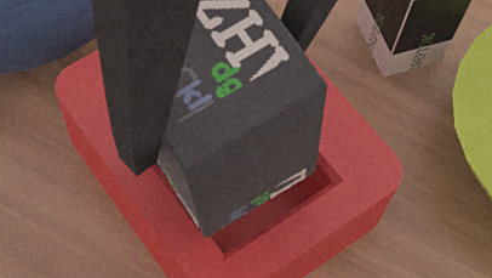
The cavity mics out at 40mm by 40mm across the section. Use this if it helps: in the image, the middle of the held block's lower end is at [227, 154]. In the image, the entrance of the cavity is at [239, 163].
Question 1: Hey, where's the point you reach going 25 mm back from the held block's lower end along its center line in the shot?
[221, 119]
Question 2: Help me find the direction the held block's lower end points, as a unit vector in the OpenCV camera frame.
[0.04, 0.31, 0.95]
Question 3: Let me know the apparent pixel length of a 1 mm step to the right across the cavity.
3.4
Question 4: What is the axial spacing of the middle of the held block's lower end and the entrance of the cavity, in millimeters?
3.4
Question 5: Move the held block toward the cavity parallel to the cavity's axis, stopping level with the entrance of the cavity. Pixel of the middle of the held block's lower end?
[226, 160]
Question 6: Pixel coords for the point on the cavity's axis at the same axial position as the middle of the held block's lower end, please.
[240, 158]
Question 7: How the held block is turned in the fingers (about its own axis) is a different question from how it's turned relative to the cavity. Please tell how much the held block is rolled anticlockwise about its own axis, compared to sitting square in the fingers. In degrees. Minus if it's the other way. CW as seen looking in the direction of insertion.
-12
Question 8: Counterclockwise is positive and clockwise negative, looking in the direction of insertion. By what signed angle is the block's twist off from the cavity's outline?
-4°
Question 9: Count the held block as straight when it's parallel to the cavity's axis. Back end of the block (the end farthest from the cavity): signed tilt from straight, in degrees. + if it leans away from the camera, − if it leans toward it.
-7°
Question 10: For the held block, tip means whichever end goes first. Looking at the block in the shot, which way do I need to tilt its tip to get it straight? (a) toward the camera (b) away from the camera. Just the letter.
a
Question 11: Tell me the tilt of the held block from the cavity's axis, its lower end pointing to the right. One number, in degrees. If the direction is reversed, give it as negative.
5
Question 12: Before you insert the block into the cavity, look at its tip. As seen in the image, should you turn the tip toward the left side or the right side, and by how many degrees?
The left side, 5 degrees
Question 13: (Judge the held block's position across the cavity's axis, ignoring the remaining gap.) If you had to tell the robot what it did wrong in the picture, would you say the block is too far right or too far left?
I'd say it's too far left.
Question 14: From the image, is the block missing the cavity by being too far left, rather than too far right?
Yes
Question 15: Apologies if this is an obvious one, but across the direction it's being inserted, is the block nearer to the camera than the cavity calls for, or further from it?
further
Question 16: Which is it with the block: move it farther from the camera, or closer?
Move it closer to the camera, 0.8 mm.
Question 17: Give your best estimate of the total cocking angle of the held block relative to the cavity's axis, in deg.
8
